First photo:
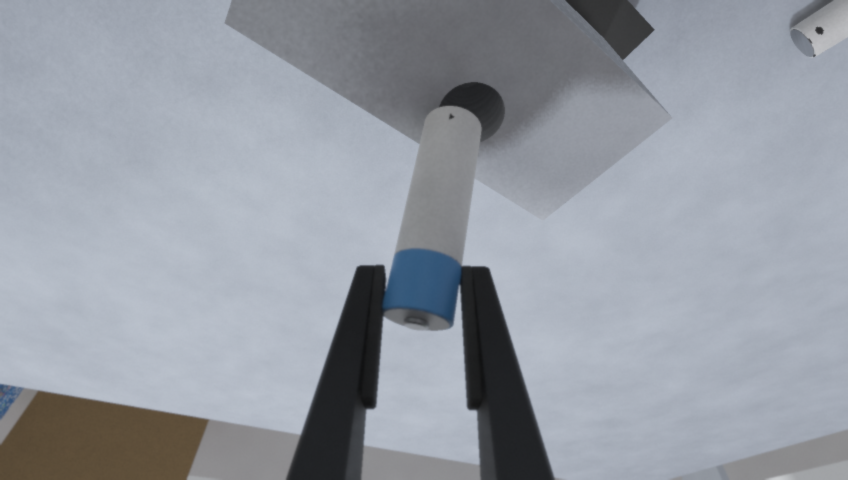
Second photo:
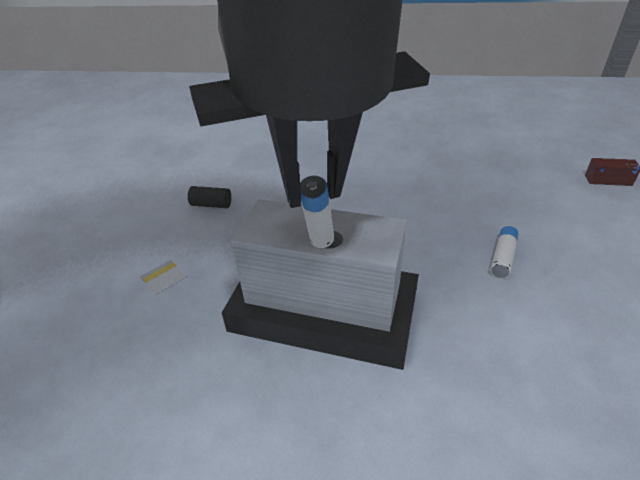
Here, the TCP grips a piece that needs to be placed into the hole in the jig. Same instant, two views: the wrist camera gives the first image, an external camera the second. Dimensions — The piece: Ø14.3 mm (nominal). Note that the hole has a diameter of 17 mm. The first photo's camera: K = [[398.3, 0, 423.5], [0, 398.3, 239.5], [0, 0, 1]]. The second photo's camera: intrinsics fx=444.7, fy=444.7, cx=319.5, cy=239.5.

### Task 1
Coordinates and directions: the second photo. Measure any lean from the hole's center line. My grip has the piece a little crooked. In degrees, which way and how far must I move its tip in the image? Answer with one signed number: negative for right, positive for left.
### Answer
4°

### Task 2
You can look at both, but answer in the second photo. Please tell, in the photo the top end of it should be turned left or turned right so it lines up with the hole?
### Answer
right

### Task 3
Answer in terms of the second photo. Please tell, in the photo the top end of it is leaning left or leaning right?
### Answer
left

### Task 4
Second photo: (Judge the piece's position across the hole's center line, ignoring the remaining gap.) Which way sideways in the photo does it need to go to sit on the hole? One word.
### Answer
right

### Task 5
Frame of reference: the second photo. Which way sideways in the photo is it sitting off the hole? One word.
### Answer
left

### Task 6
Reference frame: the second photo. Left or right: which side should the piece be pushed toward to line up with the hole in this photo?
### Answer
right

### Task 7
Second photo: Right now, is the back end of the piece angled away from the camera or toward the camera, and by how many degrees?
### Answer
Toward the camera, 19 degrees

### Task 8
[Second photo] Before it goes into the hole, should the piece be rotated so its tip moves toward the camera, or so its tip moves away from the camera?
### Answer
It should be rotated so its tip moves toward the camera.

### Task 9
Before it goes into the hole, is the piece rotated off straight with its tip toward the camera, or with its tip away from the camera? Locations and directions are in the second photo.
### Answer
It's rotated with its tip away from the camera.

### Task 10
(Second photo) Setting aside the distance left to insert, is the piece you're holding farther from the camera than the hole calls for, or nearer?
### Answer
Nearer

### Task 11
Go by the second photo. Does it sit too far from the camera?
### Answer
No.

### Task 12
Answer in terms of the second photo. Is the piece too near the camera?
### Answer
Yes
